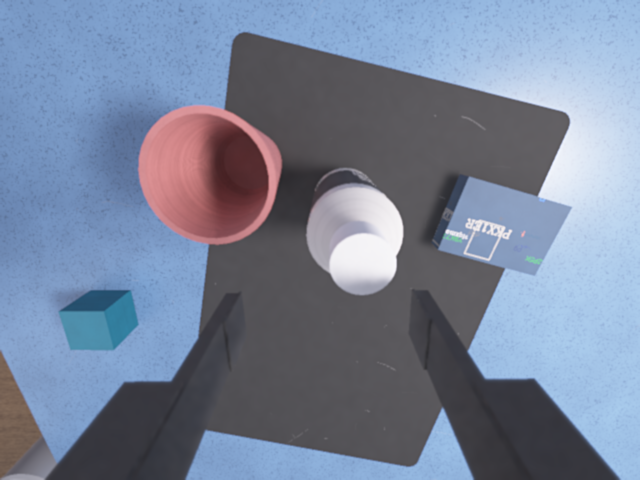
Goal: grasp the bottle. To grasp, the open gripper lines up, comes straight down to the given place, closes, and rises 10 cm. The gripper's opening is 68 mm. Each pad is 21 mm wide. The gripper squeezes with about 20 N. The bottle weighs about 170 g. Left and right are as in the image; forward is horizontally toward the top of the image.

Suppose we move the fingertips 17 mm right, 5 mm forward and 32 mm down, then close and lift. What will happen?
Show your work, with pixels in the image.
Open fingertips: [292, 272] and [428, 269]
Their height above the table: 117 mm
Way in: clear.
The fingers overlap it by 22 mm from their tips.
Width at the pads: 27 mm
Once gripped, the pads press on it about 5° from head-on.
Weight: about 170 g
Center of mass: [349, 217], 8 mm horizontally from the middle of where it's gripped
The pads can hold that.
Answer: It's held firmly, and lifts cleanly.

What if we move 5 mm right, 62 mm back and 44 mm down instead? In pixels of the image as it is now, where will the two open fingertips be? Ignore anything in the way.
[277, 363] and [389, 362]

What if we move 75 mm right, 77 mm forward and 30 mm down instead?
[424, 117] and [590, 112]

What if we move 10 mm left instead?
[219, 313] and [384, 311]

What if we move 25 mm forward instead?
[239, 257] and [415, 254]
